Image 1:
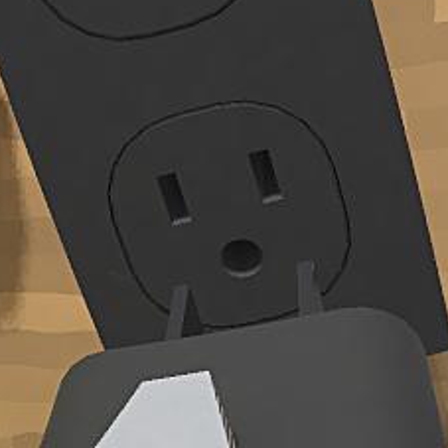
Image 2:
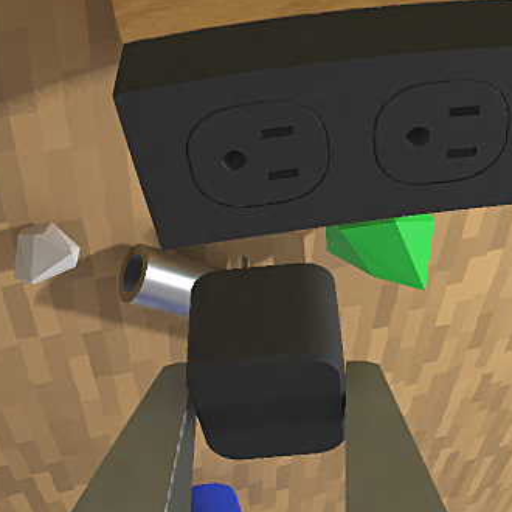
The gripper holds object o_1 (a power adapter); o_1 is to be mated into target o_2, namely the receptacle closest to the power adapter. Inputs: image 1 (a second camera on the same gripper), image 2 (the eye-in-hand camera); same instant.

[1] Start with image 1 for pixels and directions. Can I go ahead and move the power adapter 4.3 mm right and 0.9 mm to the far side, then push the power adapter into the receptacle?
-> No. That move goes the wrong way. Swing the power adapter's back end 3 degrees to the near side, pivoting on its tip. Roll it 2 degrees counterclockwise, as seen from its back end. Move the power adapter 4.3 mm left and 0.9 mm to the far side. Then slide it straight in.
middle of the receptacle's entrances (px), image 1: (229, 221)
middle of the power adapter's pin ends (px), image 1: (261, 336)
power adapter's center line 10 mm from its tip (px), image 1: (259, 394)
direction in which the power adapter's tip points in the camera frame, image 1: [0.05, -0.24, 0.97]
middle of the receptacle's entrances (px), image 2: (258, 156)
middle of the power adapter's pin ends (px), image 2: (266, 259)
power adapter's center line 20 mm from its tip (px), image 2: (268, 332)
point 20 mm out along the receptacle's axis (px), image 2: (263, 212)
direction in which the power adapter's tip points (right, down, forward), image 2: [-0.10, -0.79, 0.61]
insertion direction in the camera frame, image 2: [-0.14, -0.79, 0.59]
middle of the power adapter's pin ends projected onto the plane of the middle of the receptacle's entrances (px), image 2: (259, 171)
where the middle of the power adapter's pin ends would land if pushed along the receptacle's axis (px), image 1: (262, 216)
